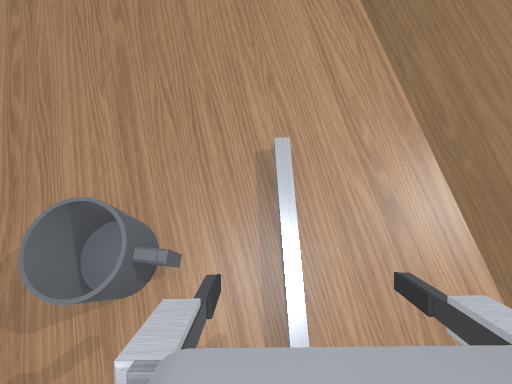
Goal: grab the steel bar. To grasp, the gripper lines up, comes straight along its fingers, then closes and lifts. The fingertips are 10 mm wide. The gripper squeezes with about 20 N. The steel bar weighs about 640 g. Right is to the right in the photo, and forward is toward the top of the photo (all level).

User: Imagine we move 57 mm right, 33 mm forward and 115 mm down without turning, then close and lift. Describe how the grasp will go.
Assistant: A finger hits the steel bar on the way in.

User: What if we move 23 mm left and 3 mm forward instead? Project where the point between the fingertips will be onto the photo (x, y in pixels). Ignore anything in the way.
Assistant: [266, 275]

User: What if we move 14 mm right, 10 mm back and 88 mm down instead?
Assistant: [308, 294]
